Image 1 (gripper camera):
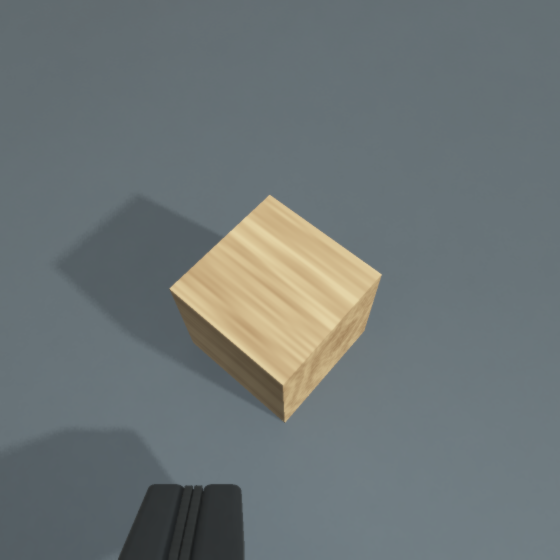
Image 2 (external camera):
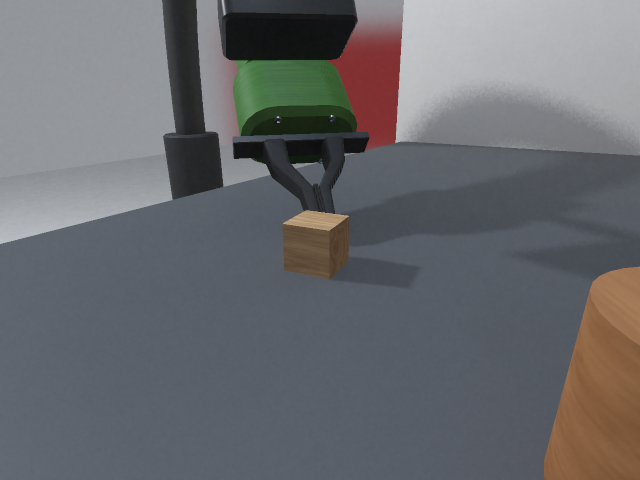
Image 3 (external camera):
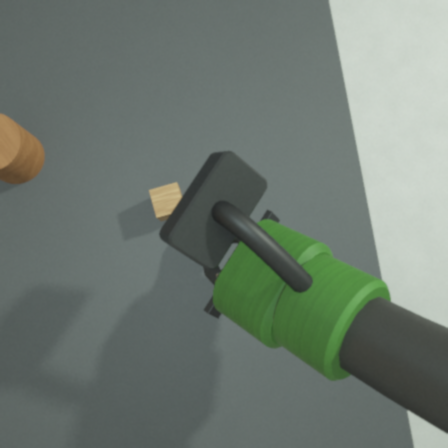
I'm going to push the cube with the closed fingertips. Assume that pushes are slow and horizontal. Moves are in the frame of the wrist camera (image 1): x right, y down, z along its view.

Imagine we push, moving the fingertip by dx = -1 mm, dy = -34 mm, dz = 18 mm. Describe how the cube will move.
It slides, and turns clockwise by about 35° (seen from above).

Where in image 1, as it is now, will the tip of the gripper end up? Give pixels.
[207, 289]

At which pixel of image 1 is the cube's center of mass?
[277, 312]
